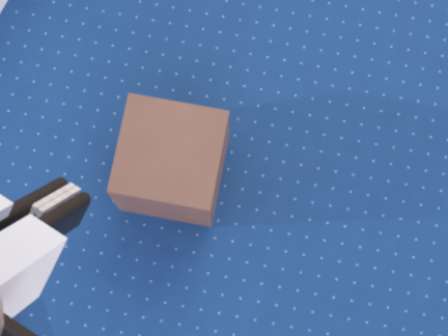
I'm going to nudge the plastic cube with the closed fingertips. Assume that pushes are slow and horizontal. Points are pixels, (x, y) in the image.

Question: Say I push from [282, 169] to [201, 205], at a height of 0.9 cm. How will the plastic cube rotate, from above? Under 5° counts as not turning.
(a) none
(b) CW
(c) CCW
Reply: b
